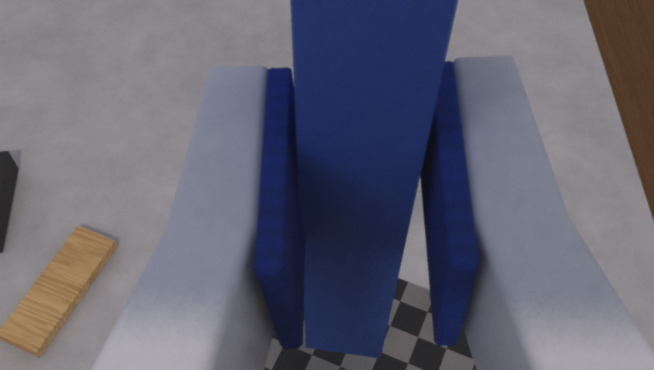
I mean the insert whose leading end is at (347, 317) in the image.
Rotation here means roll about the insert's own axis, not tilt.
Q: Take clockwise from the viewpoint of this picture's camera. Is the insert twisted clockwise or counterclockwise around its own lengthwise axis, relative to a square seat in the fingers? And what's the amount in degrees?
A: clockwise, 8.3 degrees
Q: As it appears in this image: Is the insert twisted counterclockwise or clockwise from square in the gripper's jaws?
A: clockwise
